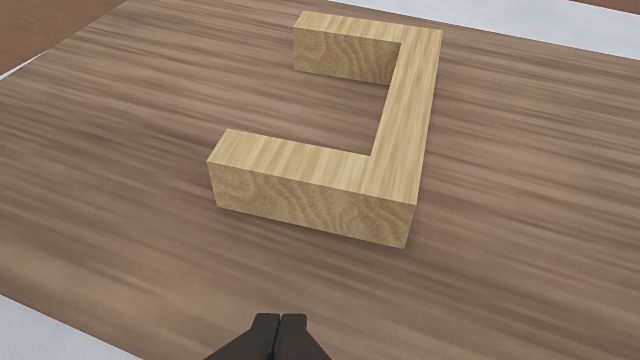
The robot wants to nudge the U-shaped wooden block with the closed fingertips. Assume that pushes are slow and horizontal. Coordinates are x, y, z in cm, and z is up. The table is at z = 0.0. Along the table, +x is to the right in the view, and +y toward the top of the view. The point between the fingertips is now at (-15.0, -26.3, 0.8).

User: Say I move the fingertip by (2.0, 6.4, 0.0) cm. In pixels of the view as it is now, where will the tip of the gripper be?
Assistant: (341, 176)

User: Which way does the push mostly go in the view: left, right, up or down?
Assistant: up

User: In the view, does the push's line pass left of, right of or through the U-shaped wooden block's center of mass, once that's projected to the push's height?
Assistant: Through it

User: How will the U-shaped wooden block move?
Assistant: It slides along with almost no turn.
